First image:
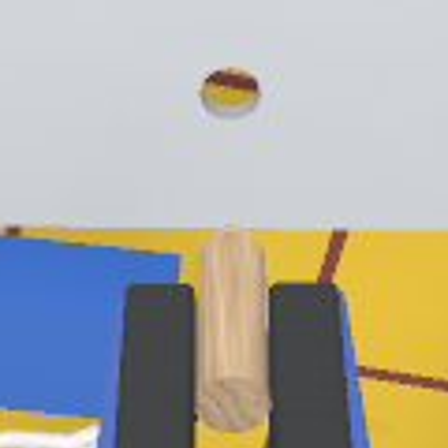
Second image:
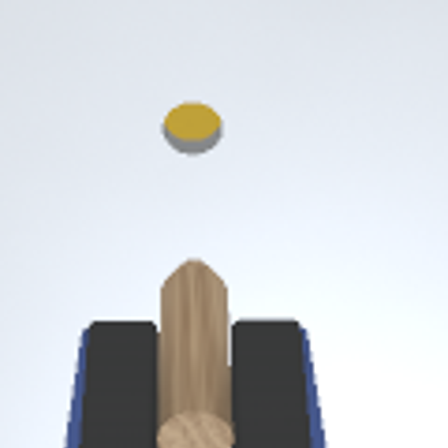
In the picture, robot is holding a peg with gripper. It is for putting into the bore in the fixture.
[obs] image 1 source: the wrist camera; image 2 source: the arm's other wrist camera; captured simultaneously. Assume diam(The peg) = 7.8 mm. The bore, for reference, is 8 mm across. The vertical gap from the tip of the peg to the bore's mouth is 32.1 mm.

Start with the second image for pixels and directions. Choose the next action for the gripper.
It's lined up and straight, so push it straight in.
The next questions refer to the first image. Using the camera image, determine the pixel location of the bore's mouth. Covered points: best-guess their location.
(230, 94)
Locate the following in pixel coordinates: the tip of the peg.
(231, 236)
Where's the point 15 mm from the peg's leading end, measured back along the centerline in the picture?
(232, 315)
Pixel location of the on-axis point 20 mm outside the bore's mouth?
(231, 178)
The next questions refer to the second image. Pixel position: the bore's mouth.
(192, 128)
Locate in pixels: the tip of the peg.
(194, 270)
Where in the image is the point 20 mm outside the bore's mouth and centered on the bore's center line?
(193, 213)
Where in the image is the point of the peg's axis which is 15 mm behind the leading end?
(194, 350)
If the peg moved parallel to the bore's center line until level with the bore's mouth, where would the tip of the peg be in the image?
(192, 128)
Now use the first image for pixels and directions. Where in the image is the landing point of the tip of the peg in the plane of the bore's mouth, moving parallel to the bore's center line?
(230, 94)
